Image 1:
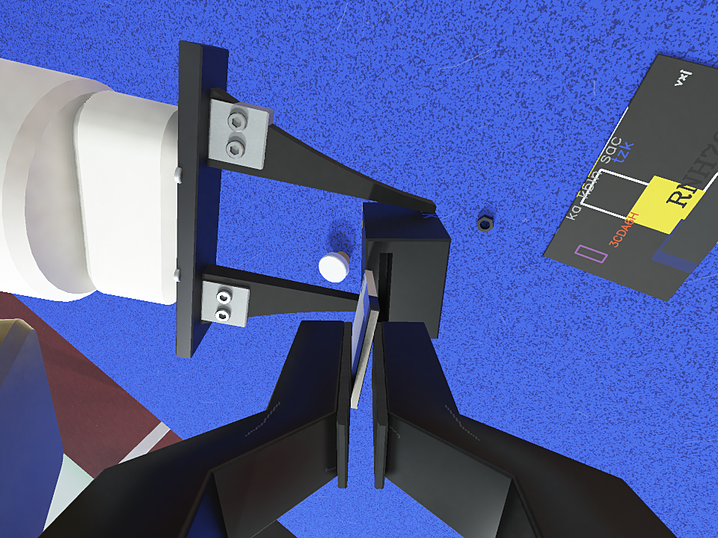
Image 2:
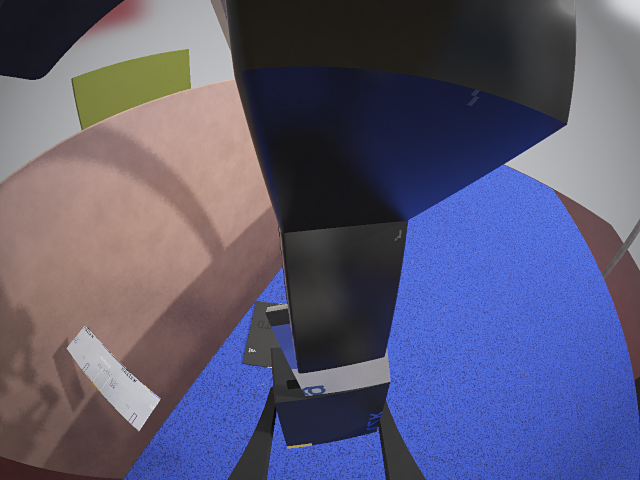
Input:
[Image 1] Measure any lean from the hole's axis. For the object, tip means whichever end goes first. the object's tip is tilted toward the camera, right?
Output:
no
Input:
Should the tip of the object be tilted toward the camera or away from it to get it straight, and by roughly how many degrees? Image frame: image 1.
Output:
Toward the camera, 12°
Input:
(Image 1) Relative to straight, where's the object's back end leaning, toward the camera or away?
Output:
It's leaning toward the camera.
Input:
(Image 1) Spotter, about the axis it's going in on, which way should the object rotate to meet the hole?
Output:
Counterclockwise
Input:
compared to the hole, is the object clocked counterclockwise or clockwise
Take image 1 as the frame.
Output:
clockwise
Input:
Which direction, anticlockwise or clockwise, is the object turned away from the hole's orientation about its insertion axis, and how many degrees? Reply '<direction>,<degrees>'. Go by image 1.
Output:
clockwise,11
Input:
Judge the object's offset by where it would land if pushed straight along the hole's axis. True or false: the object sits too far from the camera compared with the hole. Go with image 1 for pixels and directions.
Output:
True
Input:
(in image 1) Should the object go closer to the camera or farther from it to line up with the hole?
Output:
Closer
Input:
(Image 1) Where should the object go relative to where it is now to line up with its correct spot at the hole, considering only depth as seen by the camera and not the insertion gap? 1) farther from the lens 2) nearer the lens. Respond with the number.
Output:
2
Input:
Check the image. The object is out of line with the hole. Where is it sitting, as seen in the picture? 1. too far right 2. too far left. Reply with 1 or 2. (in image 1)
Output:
2
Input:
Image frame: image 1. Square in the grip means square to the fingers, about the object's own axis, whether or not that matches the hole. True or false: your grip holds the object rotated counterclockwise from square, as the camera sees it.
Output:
False
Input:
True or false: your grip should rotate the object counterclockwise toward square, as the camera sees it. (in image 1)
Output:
True
